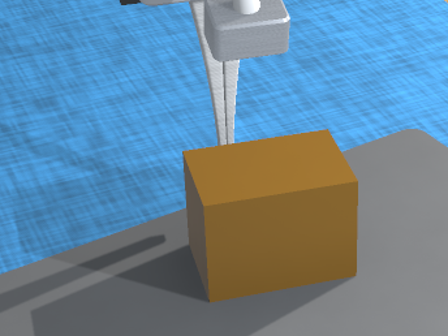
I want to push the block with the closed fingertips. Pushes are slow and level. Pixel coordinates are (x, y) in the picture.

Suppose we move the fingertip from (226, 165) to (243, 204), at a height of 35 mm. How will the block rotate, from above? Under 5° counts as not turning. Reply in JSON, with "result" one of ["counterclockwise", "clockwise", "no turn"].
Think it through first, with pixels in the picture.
In the picture, it goes mostly down.
The center of mass is at (270, 213).
The push's line passes left of the center of mass.
Pushing down, left of the center of mass, turns it counterclockwise.
Answer: {"result": "counterclockwise"}
